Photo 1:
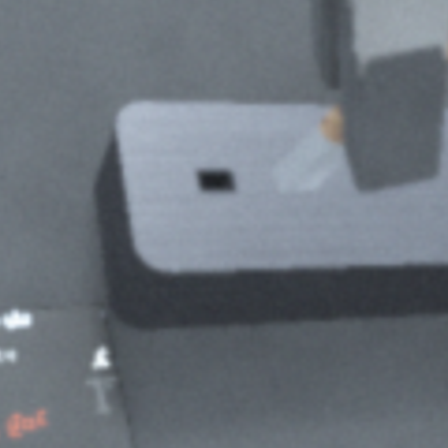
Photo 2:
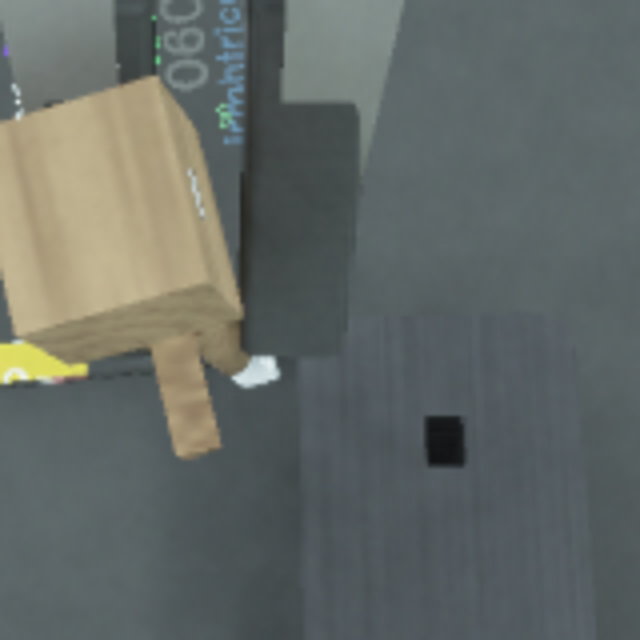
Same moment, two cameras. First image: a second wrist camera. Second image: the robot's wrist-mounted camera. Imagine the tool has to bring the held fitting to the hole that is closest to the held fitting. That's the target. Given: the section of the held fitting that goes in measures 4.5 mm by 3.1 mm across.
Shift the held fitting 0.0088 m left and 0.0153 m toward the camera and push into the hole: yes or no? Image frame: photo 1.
No. That move goes the wrong way. Swing the held fitting's top 10° left and 2° away from the camera, pivoting on its tip. Turn it 13° clockwise, as seen from its top. Shift the held fitting 0.0088 m left and 0.0153 m away from the camera. Then push it straight in.
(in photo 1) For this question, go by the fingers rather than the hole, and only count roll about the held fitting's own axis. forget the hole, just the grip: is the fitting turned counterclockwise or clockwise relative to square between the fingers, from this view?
counterclockwise
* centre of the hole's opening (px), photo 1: [216, 180]
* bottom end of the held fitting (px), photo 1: [292, 180]
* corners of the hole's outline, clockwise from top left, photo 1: [197, 169], [231, 169], [235, 190], [201, 191]
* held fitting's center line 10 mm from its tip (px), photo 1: [331, 142]
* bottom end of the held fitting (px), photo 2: [255, 358]
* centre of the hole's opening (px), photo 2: [445, 440]
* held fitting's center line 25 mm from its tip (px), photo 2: [197, 305]
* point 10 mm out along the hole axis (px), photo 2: [450, 414]
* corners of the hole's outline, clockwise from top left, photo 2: [425, 415], [462, 414], [465, 464], [427, 465]
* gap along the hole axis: 0.0269 m
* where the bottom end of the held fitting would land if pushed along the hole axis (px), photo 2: [269, 434]
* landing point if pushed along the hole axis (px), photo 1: [231, 290]
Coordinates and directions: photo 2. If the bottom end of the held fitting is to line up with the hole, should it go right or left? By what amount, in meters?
0.0176 m right
